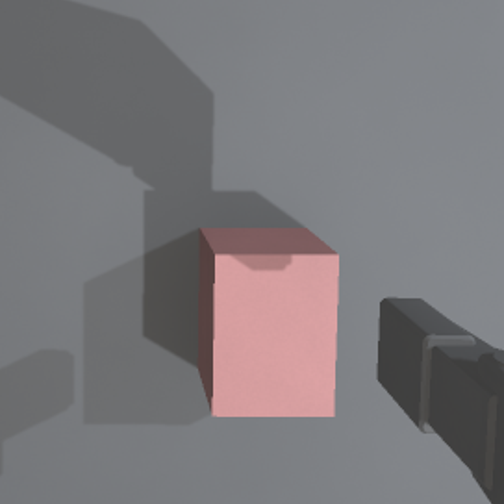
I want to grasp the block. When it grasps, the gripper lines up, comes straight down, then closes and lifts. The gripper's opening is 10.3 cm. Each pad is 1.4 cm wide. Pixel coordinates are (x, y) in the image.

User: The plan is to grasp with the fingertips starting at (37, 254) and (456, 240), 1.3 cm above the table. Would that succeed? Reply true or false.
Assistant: true
